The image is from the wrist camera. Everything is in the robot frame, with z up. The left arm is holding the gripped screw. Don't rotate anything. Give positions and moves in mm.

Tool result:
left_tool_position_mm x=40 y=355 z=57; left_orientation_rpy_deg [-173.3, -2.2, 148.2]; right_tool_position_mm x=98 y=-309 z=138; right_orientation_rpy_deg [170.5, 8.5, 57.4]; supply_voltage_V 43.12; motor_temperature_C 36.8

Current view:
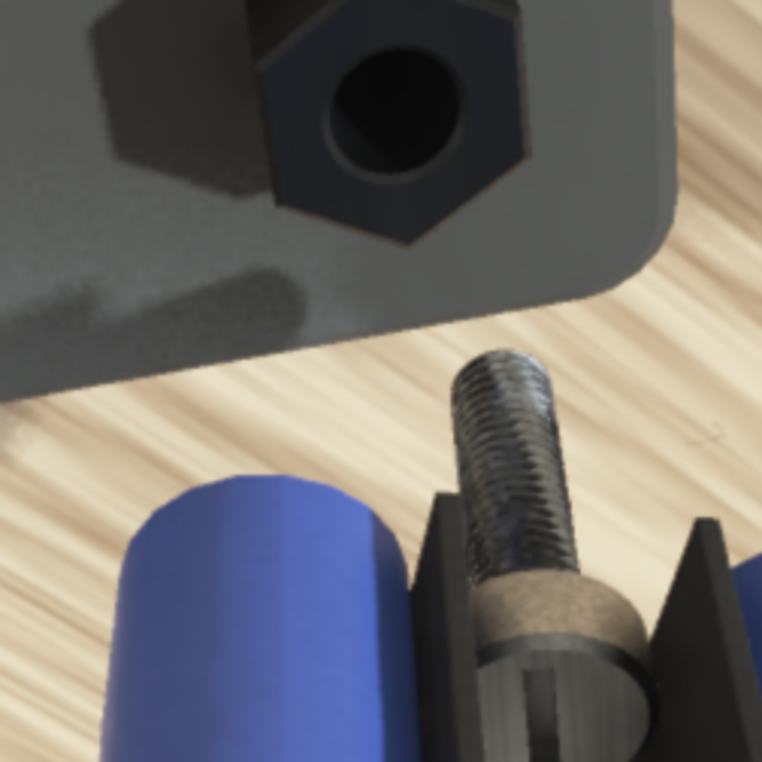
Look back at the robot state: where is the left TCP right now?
x=40 y=355 z=57
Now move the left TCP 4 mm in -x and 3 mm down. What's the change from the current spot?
x=-4 y=0 z=-3
